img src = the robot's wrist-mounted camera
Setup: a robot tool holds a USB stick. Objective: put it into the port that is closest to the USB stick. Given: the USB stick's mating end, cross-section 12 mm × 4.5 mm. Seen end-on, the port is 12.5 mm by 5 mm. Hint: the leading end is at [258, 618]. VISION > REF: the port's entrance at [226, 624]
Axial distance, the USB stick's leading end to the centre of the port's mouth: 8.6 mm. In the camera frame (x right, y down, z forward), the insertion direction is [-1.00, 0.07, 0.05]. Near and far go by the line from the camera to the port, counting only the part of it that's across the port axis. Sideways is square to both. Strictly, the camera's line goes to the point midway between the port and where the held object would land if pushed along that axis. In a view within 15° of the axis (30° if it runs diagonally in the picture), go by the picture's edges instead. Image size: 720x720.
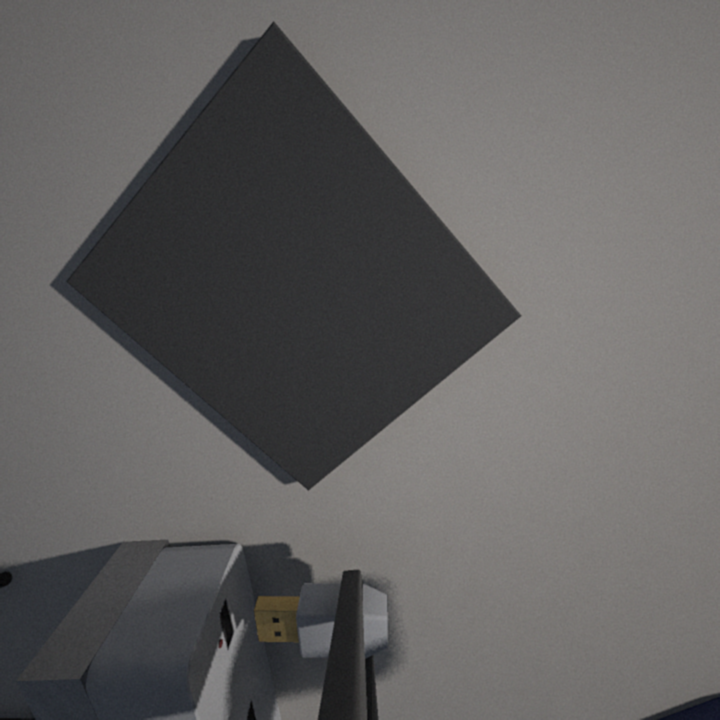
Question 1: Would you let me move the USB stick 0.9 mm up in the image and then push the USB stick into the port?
No. That move goes the wrong way. Swing the USB stick's back end 3° up in the image, pivoting on its leading end. Shift the USB stick 0.9 mm down in the image. Then guide it straight in.
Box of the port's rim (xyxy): [219, 598, 233, 649]
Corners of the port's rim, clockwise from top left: [225, 598], [233, 631], [228, 649], [219, 615]
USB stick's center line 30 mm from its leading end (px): [367, 620]
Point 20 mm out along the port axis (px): [298, 621]
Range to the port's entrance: 13.6 cm
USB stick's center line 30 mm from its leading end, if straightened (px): [366, 614]
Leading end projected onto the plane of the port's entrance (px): [227, 620]
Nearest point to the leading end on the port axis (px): [257, 622]
